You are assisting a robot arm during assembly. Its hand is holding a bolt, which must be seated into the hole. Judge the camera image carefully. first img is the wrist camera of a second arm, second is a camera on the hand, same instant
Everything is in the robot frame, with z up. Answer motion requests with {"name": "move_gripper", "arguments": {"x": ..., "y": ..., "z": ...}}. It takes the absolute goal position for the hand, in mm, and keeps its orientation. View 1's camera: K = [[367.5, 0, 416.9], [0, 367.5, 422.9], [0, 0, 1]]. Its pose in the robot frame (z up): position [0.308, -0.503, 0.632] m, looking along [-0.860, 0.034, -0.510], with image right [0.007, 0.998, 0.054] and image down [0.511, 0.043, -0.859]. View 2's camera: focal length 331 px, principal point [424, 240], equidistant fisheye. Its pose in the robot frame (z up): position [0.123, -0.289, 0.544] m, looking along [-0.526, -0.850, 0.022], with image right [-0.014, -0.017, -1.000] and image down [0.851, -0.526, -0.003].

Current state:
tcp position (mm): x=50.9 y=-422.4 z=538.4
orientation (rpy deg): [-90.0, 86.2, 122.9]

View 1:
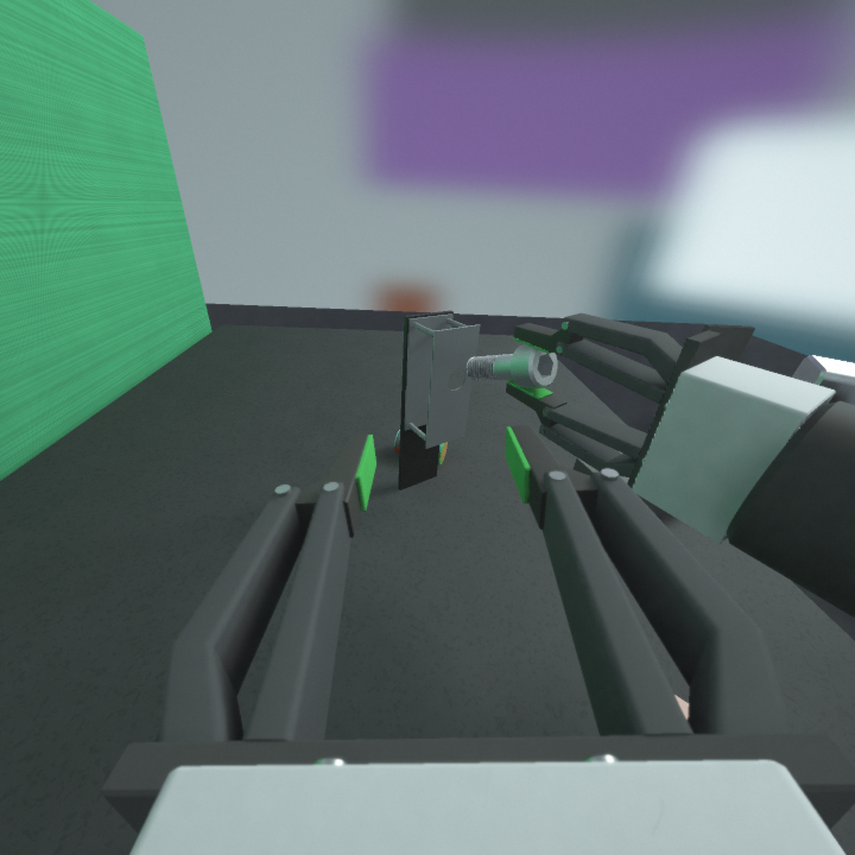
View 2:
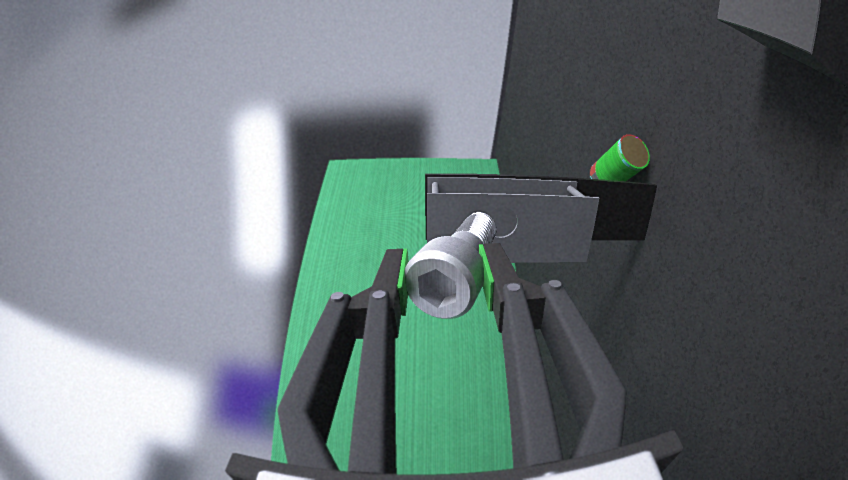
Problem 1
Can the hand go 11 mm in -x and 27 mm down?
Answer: {"name": "move_gripper", "arguments": {"x": 39.9, "y": -422.4, "z": 511.4}}
